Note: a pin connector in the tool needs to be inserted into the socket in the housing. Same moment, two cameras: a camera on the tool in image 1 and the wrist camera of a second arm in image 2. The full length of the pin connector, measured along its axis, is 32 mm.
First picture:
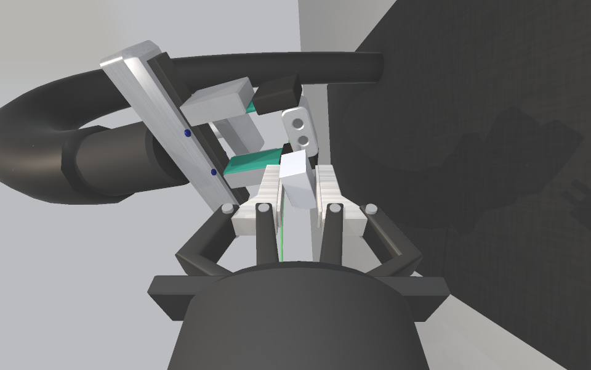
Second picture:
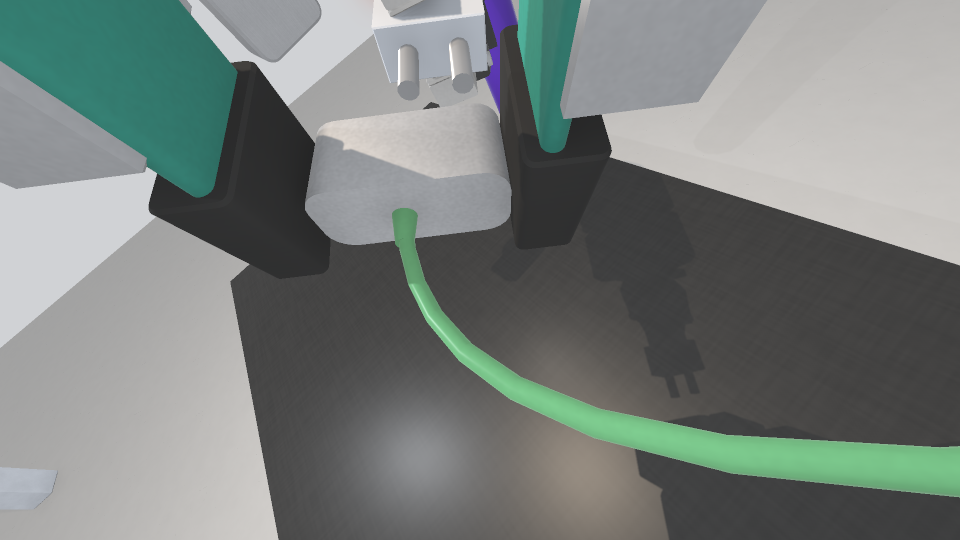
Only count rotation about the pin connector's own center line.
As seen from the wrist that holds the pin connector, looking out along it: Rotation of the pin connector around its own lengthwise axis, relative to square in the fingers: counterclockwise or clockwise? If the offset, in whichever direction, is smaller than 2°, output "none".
Counterclockwise

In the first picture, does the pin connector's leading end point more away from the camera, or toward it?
Away

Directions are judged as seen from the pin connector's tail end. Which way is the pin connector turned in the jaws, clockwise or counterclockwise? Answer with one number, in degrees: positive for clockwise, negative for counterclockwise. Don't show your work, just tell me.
-16
